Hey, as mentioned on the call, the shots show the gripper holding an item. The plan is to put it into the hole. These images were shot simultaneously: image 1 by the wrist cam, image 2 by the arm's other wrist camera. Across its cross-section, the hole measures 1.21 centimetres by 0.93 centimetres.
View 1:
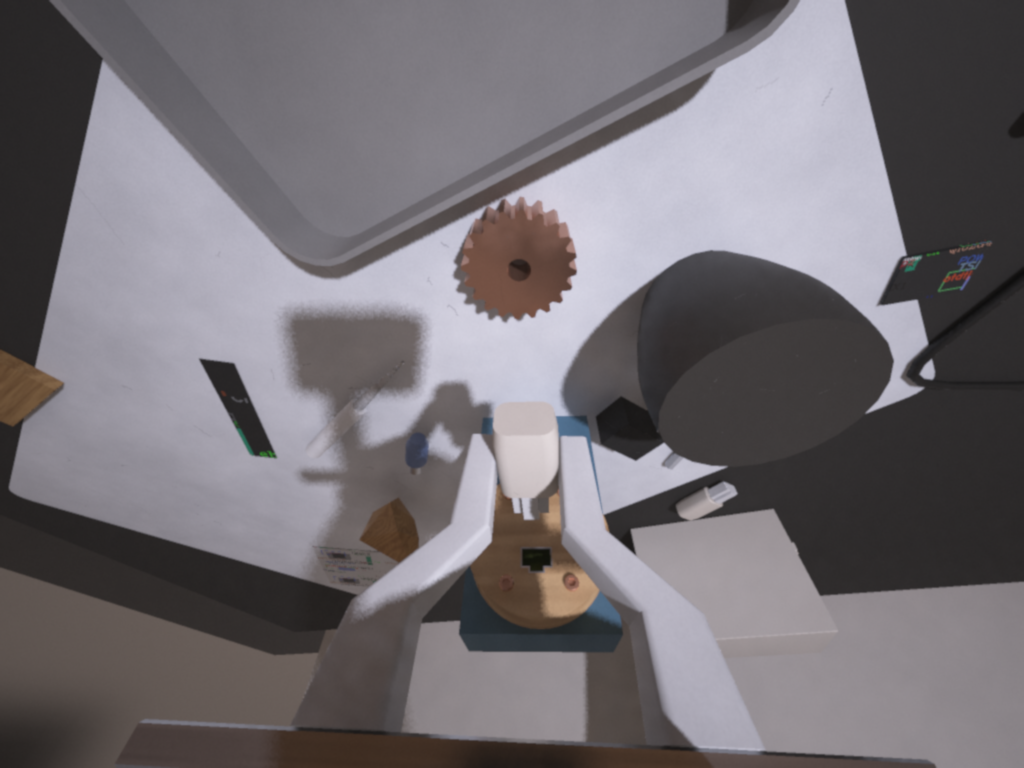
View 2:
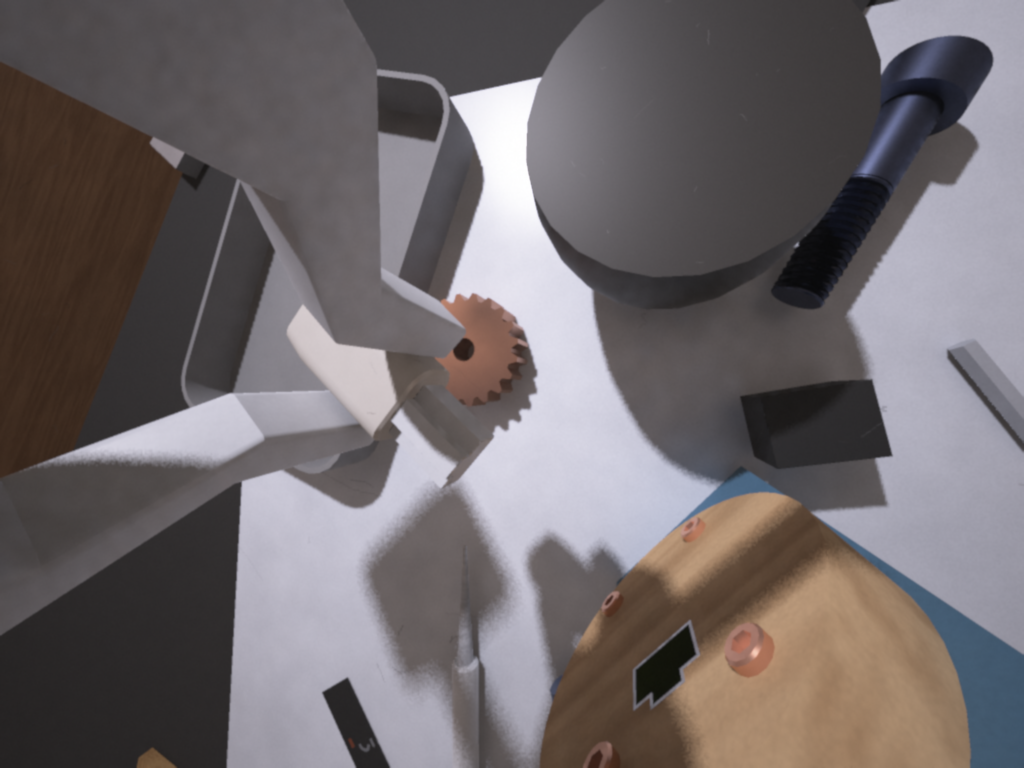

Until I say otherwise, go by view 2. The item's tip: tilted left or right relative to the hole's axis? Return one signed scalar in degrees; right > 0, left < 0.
1
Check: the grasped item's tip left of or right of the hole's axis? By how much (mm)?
left, 1 mm
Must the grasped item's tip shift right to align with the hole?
yes
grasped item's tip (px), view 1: (531, 504)
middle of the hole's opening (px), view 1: (536, 557)
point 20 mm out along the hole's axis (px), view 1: (535, 535)
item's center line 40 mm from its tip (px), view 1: (525, 429)
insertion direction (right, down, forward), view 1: [0.05, 0.74, 0.67]
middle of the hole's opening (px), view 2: (663, 663)
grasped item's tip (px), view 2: (469, 462)
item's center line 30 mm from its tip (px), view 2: (366, 357)
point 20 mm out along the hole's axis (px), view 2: (567, 560)
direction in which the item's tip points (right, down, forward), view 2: [0.72, 0.65, -0.24]
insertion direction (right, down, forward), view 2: [0.71, 0.67, -0.24]
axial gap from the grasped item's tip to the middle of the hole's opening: 43 mm
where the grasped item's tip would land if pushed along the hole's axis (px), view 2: (659, 666)
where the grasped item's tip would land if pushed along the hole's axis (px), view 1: (534, 556)
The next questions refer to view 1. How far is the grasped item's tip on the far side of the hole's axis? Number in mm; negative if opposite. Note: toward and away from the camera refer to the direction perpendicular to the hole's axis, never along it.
0
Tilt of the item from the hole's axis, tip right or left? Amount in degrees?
right, 1°
